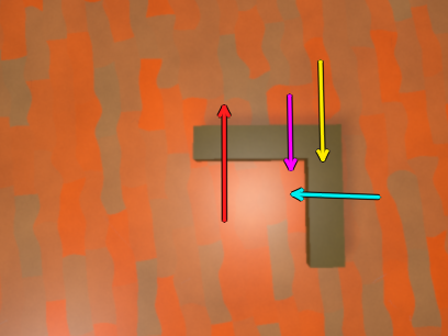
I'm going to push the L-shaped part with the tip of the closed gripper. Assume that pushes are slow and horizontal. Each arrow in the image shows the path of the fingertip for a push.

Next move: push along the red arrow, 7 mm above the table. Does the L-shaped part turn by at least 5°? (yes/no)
yes

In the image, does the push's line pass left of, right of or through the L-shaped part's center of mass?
Left of it

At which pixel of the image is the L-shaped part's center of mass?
[290, 171]

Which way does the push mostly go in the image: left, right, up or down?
up

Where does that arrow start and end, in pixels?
From [224, 220] to [224, 106]
